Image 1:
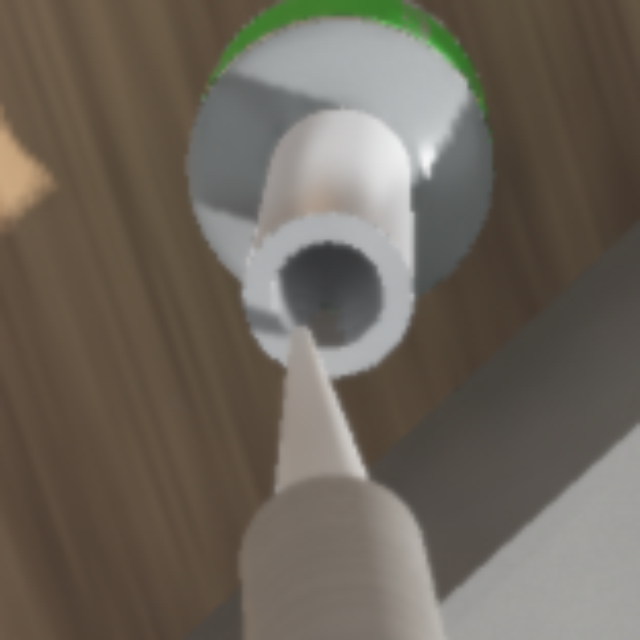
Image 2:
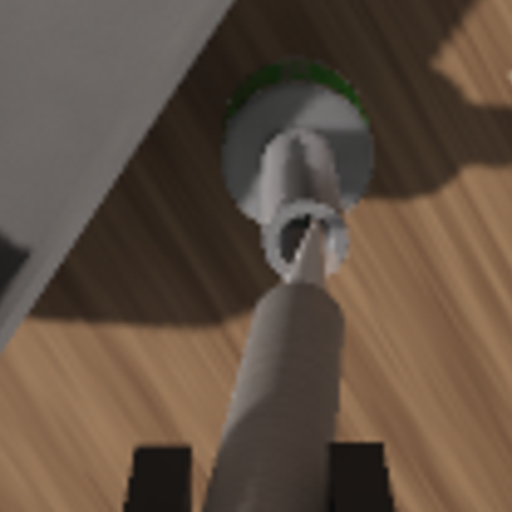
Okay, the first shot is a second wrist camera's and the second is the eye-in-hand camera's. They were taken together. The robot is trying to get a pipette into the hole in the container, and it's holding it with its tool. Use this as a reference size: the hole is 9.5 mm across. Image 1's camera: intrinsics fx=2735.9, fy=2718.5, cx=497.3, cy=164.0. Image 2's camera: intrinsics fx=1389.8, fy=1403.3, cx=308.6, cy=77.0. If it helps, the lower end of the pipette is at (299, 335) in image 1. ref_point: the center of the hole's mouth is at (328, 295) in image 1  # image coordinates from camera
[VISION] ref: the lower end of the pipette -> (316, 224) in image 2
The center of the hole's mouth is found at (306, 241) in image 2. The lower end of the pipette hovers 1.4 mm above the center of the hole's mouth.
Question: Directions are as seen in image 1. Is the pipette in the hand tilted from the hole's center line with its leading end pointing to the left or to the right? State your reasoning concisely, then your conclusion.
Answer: Leading end at (299, 335)
50 mm back along its center line: (333, 565)
If it were straight, that would be at (274, 529)
The difference has a component of 58.4 px to the right
At about 14.97 px/mm, that's 58.4 / 14.97 = 3.9 mm
Its back end leans asin(3.9 / 50) = 4° that way, so its leading end points to the left
Answer: Left

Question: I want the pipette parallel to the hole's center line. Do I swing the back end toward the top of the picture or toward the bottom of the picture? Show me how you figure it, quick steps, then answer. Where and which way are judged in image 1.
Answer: Leading end at (299, 335)
50 mm back along its center line: (333, 565)
If it were straight, that would be at (274, 529)
The difference has a component of 37.5 px toward the bottom of the picture
At about 14.13 px/mm, that's 37.5 / 14.13 = 2.7 mm
Its back end leans asin(2.7 / 50) = 3° that way, so its leading end points toward the top of the picture
Answer: Up

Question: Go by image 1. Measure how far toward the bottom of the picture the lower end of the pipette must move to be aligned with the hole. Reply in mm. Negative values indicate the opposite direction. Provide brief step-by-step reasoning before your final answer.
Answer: Leading end at (299, 335), hole at (328, 295)
Gap along the axis ≈ 1.4 mm
Pushed straight in, it lands at (300, 331)
Its miss has a component of 35.4 px toward the bottom of the picture
Scale that way ≈ 11.32 px/mm
Offset = 35.4 / 11.32 = 3.1 mm
Answer: -3.1
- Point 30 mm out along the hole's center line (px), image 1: (318, 394)
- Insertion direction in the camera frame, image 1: [-0.04, -0.20, 0.98]
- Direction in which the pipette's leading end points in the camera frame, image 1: [-0.11, -0.25, 0.96]
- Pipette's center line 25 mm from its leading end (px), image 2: (308, 270)
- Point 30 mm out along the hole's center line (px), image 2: (312, 307)
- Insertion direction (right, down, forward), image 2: [-0.04, -0.21, 0.98]
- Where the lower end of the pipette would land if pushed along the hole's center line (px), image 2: (315, 221)

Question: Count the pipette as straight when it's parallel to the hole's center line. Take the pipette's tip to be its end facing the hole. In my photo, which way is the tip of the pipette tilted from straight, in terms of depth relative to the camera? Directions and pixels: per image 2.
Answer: Away from the camera

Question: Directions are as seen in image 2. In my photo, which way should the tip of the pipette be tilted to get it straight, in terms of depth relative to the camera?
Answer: Toward the camera

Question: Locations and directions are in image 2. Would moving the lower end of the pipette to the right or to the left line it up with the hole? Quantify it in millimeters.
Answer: 2.0 mm left

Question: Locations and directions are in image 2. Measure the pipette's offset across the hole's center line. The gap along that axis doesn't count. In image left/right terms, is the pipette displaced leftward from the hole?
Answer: No
